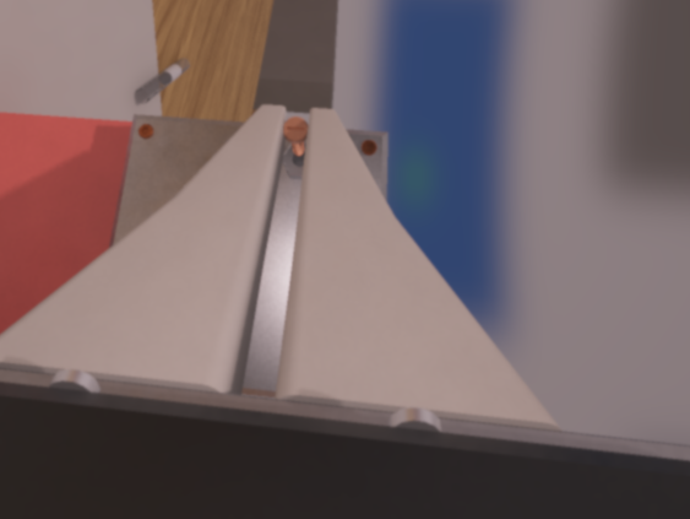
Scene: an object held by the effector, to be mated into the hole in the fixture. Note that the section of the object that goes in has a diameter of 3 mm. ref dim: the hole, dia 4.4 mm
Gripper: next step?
It's lined up and straight, so guide it straight in.
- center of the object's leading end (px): [298, 150]
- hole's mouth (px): [300, 158]
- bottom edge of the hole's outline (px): [300, 166]
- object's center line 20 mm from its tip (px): [296, 130]
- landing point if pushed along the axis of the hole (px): [299, 158]
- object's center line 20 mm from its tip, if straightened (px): [295, 130]
